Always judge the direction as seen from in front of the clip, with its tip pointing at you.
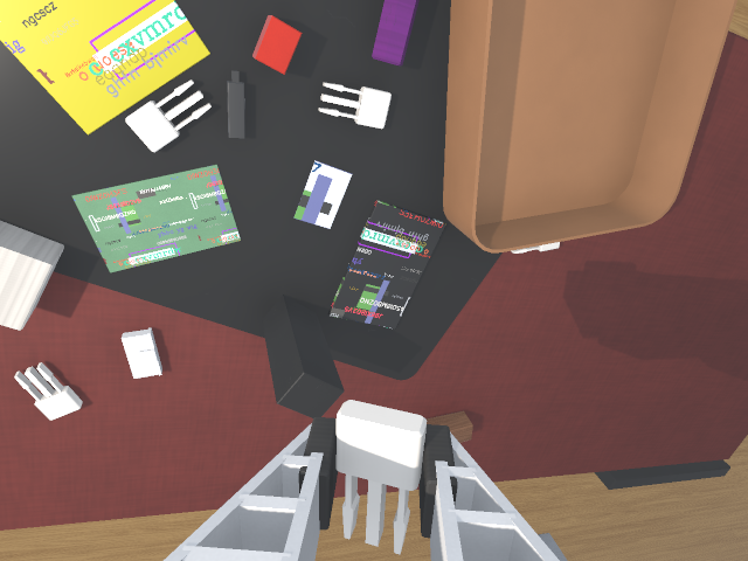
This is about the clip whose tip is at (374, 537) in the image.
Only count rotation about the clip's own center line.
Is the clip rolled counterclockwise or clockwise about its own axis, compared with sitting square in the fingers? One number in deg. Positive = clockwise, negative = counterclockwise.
-14
